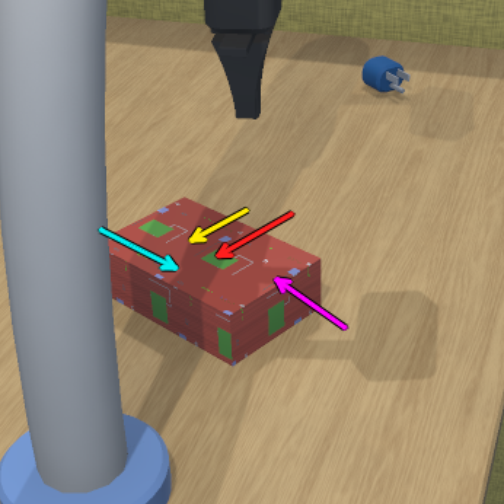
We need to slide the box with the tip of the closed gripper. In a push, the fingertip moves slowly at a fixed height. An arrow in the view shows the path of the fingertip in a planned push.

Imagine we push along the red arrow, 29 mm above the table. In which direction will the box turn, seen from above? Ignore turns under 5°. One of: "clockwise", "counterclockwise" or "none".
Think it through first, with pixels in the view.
The push goes from [291, 213] to [218, 255].
In the view, it goes mostly left.
The center of mass is at [206, 275]. Projected to the push's height, it's at [205, 263].
The push's line passes through the center of mass.
Pushing left, through the center of mass, slides it with almost no turn.
Answer: none
